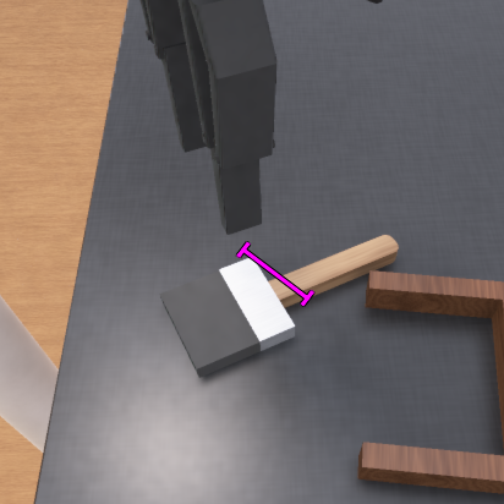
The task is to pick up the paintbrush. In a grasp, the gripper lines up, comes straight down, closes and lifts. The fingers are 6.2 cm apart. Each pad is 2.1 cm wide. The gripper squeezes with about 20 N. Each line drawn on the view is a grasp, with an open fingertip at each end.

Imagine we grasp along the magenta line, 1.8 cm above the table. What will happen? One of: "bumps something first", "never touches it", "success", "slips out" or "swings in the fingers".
never touches it
